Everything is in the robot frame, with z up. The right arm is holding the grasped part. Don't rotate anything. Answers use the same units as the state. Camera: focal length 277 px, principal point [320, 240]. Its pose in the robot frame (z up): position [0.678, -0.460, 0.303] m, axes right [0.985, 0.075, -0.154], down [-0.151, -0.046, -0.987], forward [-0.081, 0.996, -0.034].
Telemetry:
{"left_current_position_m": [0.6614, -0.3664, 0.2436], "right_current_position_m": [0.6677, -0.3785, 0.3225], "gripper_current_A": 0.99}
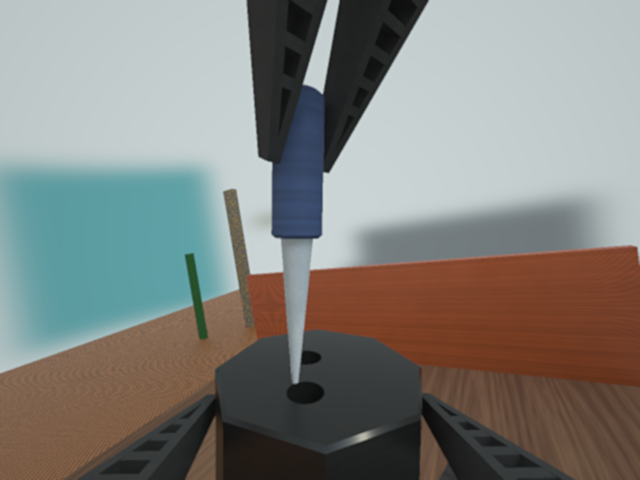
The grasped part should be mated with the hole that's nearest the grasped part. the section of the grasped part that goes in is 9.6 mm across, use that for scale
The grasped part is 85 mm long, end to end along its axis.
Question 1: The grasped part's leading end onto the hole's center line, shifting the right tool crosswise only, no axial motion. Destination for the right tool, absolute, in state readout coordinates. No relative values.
[0.6713, -0.3818, 0.3219]

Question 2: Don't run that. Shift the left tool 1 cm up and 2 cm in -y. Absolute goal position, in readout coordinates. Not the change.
[0.6614, -0.3864, 0.2536]
